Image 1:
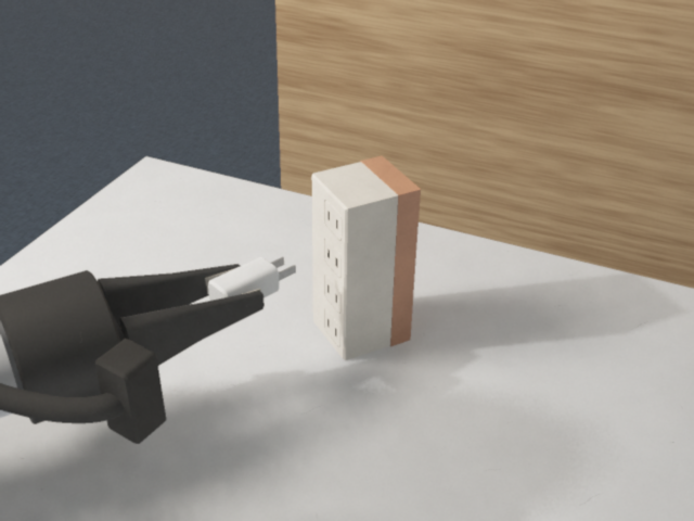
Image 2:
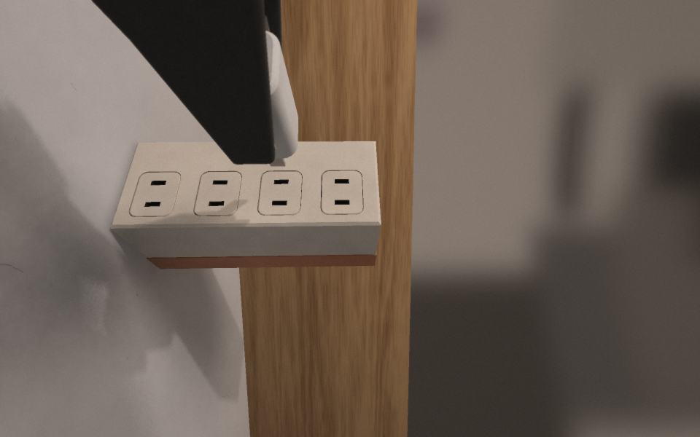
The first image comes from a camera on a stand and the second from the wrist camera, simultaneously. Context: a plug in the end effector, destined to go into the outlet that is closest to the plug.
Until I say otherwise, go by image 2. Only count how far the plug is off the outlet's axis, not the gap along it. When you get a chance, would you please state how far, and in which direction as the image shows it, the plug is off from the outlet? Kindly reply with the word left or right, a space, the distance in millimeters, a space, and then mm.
right 4.4 mm

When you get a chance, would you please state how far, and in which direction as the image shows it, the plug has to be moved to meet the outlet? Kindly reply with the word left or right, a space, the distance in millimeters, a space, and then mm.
left 4.4 mm

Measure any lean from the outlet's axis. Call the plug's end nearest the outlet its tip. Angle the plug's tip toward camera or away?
toward
